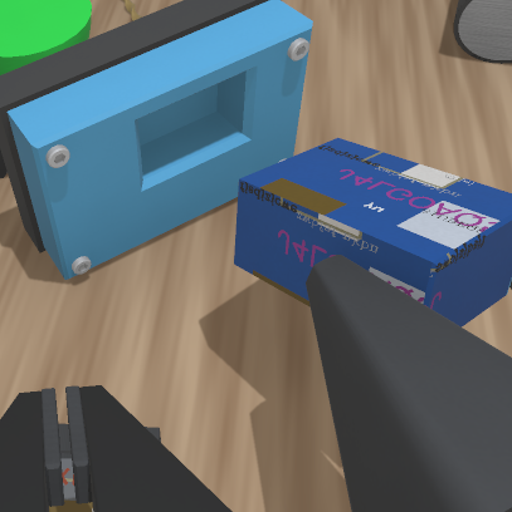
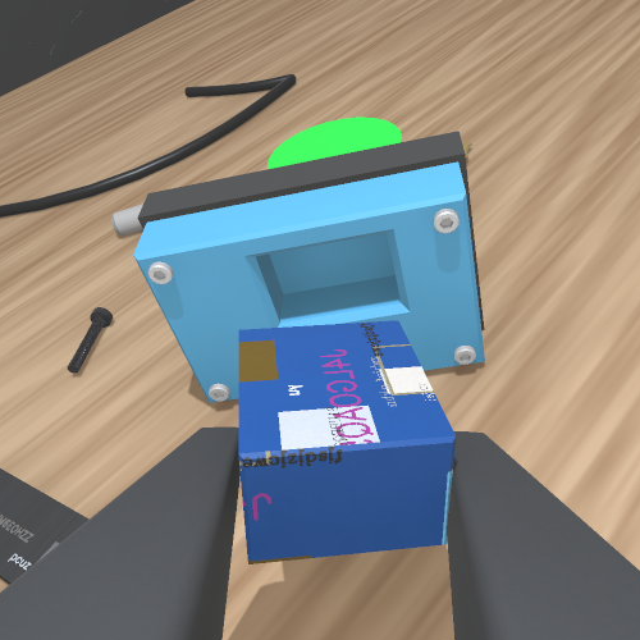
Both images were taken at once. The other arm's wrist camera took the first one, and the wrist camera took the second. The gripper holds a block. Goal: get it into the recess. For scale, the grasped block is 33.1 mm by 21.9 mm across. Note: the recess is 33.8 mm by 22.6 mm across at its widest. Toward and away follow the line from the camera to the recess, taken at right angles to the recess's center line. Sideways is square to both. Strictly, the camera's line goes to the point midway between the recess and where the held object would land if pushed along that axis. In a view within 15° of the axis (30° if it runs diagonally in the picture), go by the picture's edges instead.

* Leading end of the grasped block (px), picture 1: (284, 199)
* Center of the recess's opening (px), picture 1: (197, 130)
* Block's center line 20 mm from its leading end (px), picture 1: (359, 231)
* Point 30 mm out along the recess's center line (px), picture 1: (265, 196)
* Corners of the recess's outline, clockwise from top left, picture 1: (141, 123), (250, 74), (246, 137), (146, 184)
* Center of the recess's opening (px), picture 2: (330, 285)
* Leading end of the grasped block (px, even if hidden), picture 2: (320, 370)
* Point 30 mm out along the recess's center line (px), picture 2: (327, 365)
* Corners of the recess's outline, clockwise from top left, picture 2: (254, 261), (386, 237), (401, 307), (279, 327)
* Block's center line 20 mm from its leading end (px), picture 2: (331, 420)
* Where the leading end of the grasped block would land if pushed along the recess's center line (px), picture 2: (325, 269)
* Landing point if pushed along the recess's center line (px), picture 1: (196, 117)

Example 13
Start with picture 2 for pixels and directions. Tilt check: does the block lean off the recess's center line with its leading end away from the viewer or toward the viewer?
Away

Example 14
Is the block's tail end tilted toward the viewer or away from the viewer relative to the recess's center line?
Toward

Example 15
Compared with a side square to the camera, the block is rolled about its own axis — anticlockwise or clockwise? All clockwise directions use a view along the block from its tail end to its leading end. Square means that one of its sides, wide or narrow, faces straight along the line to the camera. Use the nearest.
Clockwise

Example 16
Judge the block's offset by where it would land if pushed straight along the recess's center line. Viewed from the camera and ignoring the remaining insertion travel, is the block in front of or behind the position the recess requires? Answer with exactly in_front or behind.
in_front

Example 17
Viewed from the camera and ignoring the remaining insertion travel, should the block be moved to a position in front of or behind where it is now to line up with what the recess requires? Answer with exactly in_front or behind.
behind

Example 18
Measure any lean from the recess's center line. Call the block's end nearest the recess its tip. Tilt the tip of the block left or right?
Right

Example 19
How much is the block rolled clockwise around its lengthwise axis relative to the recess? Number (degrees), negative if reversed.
13

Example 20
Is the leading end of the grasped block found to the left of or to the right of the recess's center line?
Left

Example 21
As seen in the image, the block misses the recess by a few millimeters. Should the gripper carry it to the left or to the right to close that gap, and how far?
To the right, 1.4 mm

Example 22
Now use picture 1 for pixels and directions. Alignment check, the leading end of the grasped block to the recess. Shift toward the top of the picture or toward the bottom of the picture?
Down

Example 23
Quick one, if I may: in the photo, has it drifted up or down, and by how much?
Up, 2.5 mm
